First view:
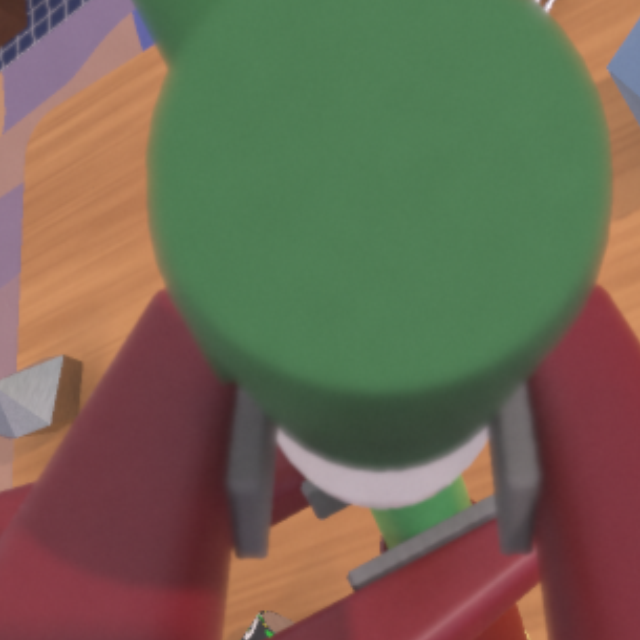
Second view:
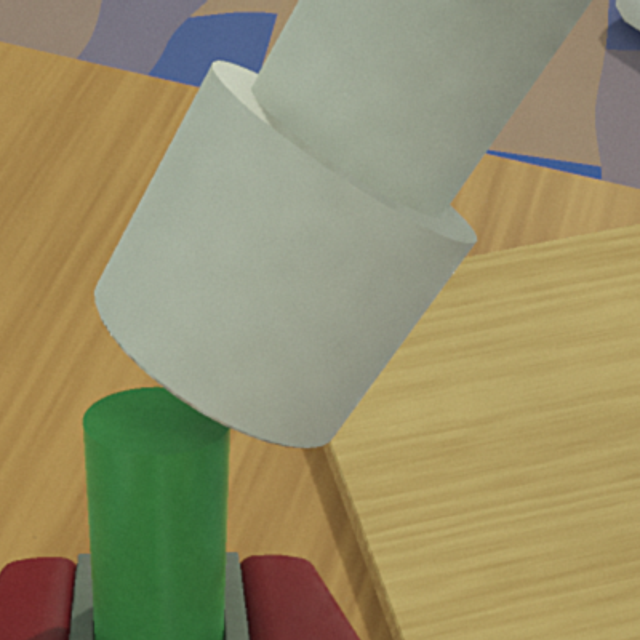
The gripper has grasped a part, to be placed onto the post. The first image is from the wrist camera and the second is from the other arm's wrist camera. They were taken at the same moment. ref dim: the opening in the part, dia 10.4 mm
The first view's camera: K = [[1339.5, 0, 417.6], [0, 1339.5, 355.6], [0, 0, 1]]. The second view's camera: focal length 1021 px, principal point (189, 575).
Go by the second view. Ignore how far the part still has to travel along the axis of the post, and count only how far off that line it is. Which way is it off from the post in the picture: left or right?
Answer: Right

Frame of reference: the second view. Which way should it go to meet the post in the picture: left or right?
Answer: Left

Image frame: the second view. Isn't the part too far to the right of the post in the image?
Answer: Yes

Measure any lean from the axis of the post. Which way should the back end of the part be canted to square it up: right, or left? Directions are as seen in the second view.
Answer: It should be canted left.
